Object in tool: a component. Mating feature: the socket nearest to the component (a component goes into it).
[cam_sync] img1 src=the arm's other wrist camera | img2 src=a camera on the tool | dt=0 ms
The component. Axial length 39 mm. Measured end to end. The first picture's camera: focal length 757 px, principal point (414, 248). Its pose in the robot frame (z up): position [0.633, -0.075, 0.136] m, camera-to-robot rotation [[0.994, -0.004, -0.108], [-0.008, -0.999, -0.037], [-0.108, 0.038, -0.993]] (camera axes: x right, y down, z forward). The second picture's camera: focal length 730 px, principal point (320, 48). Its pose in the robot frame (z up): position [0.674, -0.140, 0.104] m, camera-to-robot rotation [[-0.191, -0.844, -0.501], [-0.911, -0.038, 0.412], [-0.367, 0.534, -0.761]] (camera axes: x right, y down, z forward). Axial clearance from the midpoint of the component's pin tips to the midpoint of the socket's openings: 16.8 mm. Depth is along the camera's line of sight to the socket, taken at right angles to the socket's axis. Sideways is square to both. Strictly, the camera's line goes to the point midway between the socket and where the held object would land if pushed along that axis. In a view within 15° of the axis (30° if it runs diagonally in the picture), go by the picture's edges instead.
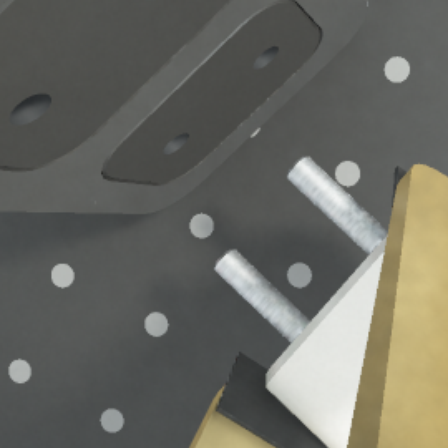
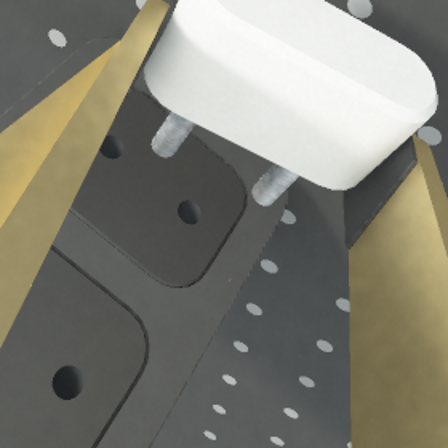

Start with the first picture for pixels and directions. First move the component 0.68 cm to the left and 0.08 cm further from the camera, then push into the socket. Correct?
Not yet. That move goes the wrong way. Swing the component's back end 5.3 deg to the left, pivoting on its tip. Twist it 13.3 deg clockwise, as seen from its back end. Shift the component 0.68 cm to the right and 0.08 cm further from the camera. Then guide it straight in.
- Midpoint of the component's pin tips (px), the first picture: (258, 212)
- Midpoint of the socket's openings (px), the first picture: (220, 101)
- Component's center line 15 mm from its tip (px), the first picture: (331, 282)
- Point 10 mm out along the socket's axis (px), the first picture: (264, 150)
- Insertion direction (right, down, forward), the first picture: [-0.66, -0.75, 0.04]
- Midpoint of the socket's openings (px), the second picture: (150, 179)
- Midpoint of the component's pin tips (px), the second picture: (213, 171)
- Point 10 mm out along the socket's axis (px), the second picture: (173, 156)
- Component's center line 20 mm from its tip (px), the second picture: (265, 108)
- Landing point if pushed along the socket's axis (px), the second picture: (171, 210)
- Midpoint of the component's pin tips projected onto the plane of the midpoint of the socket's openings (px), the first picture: (184, 128)
